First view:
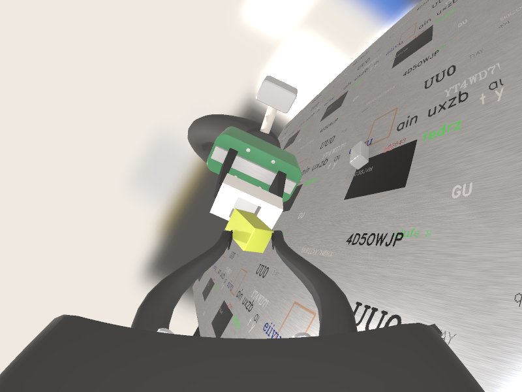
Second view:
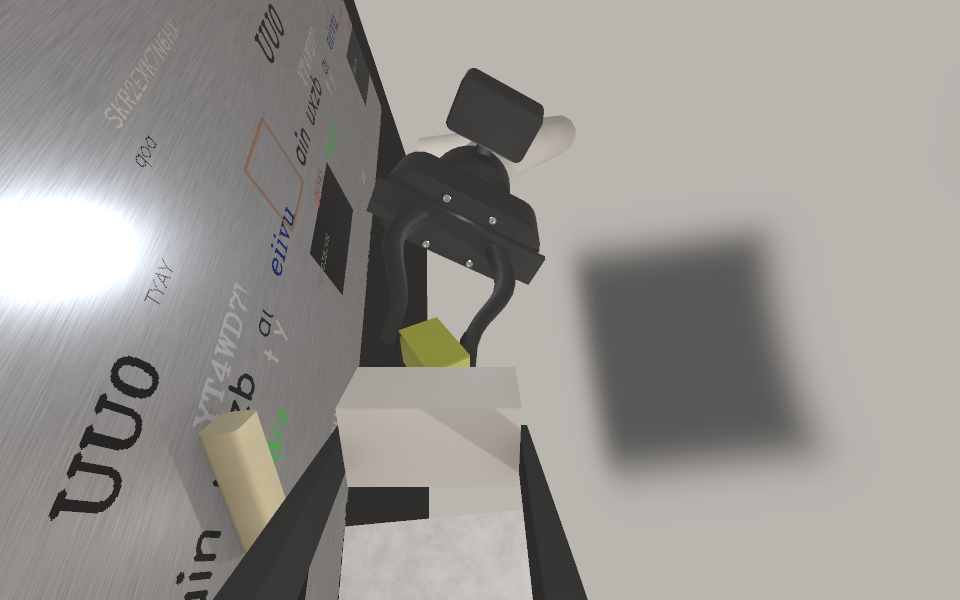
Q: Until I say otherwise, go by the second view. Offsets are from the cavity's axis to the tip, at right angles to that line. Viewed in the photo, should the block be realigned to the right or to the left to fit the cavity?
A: Left
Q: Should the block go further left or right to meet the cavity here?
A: left
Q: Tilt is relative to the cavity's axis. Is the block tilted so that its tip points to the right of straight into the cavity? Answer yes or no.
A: yes
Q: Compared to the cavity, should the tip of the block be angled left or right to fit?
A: Left.
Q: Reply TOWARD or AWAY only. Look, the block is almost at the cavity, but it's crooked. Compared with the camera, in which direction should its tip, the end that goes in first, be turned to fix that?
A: TOWARD
